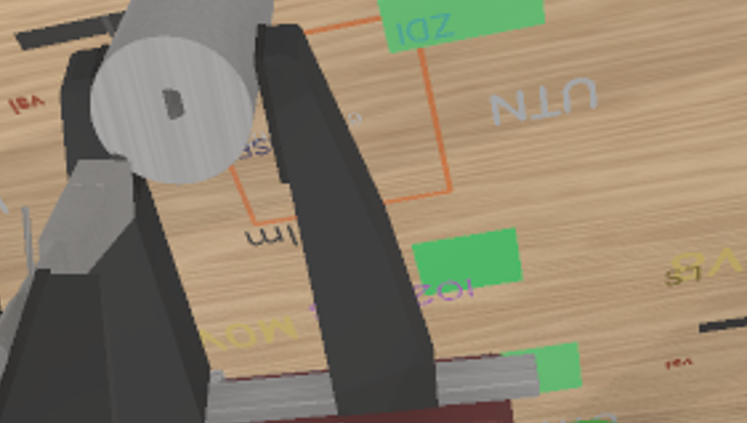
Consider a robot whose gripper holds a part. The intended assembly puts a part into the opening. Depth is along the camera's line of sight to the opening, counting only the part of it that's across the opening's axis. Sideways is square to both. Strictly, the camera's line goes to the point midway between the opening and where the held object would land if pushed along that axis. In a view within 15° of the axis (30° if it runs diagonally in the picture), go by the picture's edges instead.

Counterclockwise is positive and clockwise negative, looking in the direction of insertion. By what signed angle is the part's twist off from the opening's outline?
-9°
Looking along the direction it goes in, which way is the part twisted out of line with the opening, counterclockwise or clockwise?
It's twisted 9° clockwise out of line.
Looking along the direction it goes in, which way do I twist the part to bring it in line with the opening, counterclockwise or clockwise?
Twist it 9° counterclockwise.
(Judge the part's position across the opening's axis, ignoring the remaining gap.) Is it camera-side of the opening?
No.
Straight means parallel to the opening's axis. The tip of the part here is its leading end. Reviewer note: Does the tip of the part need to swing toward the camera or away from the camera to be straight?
The tip needs to swing 9° toward the camera.
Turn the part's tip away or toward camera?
toward
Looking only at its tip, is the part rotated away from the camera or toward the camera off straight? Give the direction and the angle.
Away from the camera, 9°
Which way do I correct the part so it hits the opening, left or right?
right
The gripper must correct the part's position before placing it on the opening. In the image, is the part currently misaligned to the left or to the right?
To the left
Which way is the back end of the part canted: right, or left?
It's canted left.
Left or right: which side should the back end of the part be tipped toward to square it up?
Right
